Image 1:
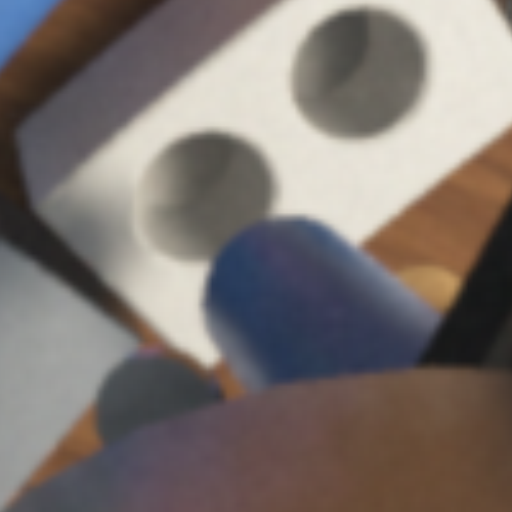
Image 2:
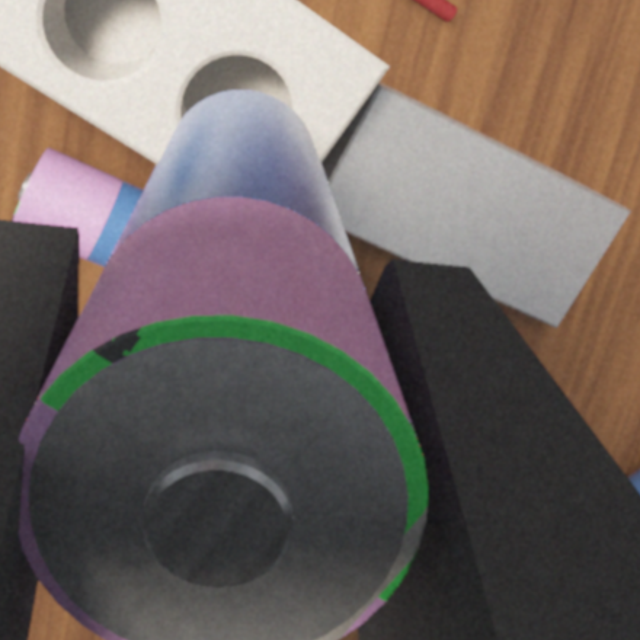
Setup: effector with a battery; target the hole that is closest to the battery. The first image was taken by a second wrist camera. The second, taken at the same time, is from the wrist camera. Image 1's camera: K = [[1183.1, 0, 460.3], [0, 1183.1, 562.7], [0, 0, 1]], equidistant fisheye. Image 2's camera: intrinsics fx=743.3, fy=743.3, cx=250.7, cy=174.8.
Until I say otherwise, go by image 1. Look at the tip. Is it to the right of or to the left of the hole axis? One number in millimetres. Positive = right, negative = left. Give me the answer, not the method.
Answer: 1.1
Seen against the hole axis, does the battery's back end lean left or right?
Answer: Right
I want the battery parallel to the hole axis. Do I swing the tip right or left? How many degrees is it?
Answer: 2 deg right
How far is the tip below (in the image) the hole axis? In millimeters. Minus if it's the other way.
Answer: -1.7
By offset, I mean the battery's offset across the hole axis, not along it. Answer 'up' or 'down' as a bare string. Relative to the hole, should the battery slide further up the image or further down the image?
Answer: down
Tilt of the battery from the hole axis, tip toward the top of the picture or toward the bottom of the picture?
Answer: Down
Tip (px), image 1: (282, 295)
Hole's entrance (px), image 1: (205, 201)
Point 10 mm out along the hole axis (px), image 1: (220, 224)
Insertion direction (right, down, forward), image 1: [-0.39, -0.59, 0.71]
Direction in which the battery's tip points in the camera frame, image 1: [-0.43, -0.51, 0.74]
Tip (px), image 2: (241, 163)
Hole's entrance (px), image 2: (237, 112)
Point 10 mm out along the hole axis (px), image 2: (241, 122)
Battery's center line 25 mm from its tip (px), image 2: (238, 220)
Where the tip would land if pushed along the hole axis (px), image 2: (226, 110)
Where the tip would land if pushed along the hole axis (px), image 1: (211, 189)
